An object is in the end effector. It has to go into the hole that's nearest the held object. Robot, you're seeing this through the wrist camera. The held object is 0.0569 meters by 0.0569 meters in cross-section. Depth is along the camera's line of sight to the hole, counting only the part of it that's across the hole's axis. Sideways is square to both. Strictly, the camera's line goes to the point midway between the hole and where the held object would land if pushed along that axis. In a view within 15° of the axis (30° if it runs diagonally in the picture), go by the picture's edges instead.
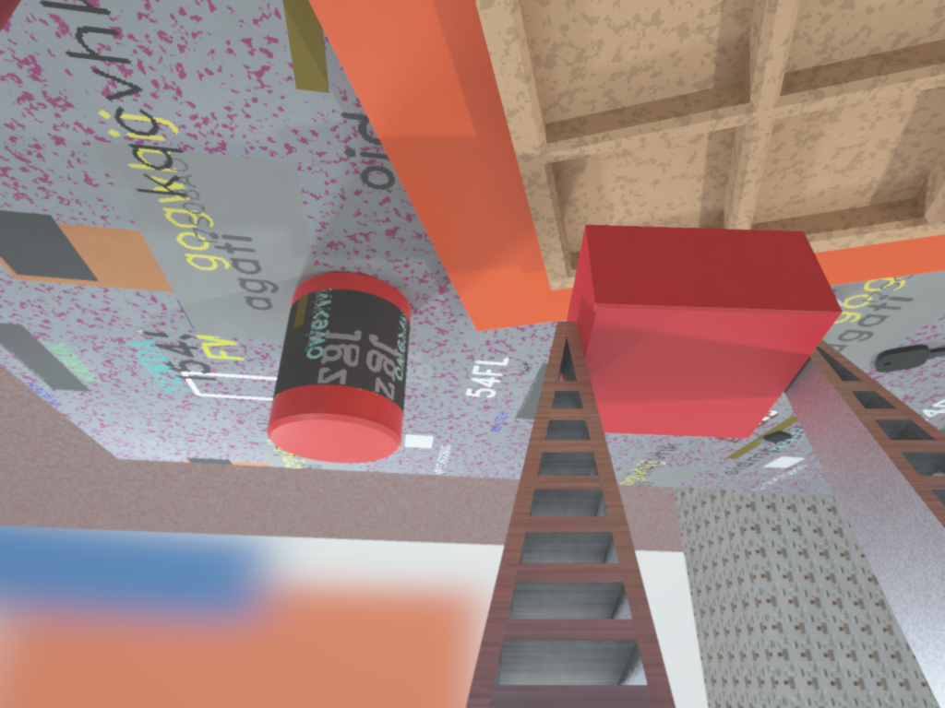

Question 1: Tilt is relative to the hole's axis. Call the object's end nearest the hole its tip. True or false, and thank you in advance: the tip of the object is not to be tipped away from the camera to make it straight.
True
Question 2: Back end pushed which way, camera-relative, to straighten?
Away from the camera.
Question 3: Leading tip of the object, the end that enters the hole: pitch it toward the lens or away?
Toward the lens
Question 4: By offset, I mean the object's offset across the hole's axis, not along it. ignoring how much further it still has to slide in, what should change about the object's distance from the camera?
make it farther
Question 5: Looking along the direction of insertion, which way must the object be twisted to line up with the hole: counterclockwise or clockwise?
counterclockwise
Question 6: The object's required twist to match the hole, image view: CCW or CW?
CCW
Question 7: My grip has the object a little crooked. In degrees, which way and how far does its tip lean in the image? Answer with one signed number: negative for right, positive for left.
2°
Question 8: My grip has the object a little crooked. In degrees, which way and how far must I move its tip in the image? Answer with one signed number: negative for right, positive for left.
-2°
